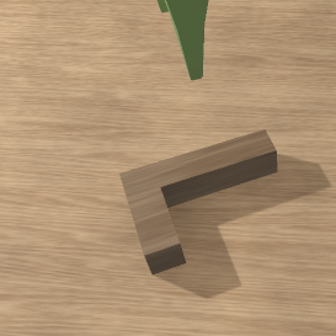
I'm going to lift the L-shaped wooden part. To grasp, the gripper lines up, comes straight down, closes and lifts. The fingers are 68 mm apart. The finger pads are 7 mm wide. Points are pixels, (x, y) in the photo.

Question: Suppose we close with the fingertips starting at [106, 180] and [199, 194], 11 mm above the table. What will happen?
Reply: It's held firmly, and lifts cleanly.
